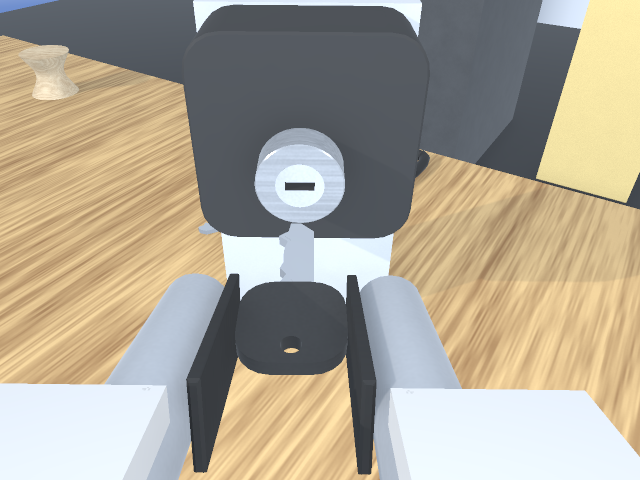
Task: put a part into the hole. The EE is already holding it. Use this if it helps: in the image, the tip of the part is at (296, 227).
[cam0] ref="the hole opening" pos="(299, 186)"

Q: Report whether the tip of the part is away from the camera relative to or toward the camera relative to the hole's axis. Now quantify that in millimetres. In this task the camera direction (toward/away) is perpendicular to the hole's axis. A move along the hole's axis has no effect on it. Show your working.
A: Leading end at (296, 227), hole at (299, 186)
Gap along the axis ≈ 29.0 mm
Pushed straight in, it lands at (299, 168)
Its miss has a component of 18.1 px toward the camera
Scale that way ≈ 3.07 px/mm
Offset = 18.1 / 3.07 = 5.9 mm
So: Toward, 5.9 mm

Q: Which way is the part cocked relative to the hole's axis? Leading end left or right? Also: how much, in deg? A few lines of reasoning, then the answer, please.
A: Leading end at (296, 227)
30 mm back along its center line: (292, 320)
If it were straight, that would be at (291, 317)
The difference has a component of 1.6 px right
At about 5.19 px/mm, that's 1.6 / 5.19 = 0.3 mm
Its back end leans asin(0.3 / 30) = 1° that way, so its leading end points left
So: Left, 1°

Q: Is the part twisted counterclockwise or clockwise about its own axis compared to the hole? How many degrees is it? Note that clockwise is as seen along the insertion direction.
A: 0°

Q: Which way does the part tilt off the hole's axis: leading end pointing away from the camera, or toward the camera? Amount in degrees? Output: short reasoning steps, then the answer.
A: Leading end at (296, 227)
30 mm back along its center line: (292, 320)
If it were straight, that would be at (291, 317)
The difference has a component of 2.7 px away from the camera
At about 3.69 px/mm, that's 2.7 / 3.69 = 0.7 mm
Its back end leans asin(0.7 / 30) = 1° that way, so its leading end points toward the camera
So: Toward, 1°

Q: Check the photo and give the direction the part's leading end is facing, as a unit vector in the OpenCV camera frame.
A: [0.00, -0.63, 0.78]

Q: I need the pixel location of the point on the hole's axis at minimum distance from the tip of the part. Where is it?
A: (296, 247)
